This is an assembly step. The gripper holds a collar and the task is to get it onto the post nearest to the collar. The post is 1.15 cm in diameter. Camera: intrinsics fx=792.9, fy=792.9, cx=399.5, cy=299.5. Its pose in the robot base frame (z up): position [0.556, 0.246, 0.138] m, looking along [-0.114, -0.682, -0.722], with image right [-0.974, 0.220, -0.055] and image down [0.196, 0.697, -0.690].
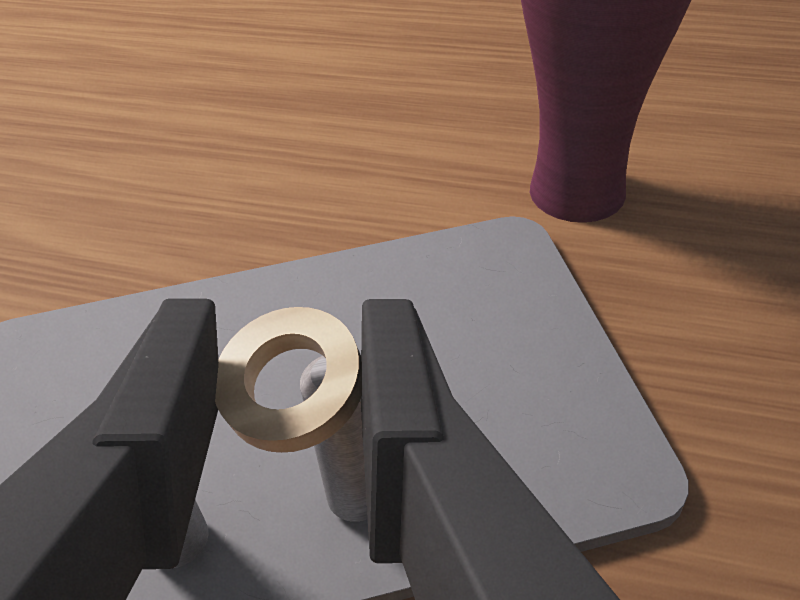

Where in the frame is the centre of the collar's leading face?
(294, 384)
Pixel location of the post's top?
(334, 372)
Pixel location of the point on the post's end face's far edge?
(330, 354)
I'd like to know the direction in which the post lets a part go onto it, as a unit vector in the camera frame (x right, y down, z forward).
[0.05, 0.69, 0.72]
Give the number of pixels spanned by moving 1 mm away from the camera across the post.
5.0
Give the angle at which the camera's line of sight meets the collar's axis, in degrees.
33 deg
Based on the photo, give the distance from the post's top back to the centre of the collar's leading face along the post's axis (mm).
4.7 mm
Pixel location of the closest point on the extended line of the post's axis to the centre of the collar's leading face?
(331, 353)
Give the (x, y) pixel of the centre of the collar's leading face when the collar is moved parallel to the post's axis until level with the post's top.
(298, 404)
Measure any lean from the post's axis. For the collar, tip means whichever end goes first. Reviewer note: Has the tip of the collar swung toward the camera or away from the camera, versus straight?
The tip has swung 8° away from the camera.
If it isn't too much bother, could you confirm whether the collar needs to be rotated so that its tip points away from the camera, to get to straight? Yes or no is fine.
No
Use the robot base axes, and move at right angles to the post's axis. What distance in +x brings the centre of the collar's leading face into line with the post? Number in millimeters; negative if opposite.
-6.2
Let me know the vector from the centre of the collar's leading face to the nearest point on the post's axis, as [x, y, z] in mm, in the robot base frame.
[-6.2, -4.5, 0.0]
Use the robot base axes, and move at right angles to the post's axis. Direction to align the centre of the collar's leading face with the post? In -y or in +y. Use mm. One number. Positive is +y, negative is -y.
-4.5
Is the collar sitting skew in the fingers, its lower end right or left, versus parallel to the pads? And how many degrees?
Right, 14 deg
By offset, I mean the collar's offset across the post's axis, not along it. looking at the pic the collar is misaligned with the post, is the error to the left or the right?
to the left
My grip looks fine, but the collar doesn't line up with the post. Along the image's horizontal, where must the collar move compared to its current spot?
To the right of it.
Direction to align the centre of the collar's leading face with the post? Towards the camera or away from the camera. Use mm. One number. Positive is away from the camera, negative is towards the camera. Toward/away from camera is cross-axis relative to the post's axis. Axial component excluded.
4.4
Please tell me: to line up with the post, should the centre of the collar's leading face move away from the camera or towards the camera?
Away
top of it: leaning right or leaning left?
left
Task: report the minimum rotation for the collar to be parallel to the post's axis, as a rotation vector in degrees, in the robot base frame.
[8, -9, 0]
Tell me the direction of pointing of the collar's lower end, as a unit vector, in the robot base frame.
[-0.16, -0.13, -0.98]
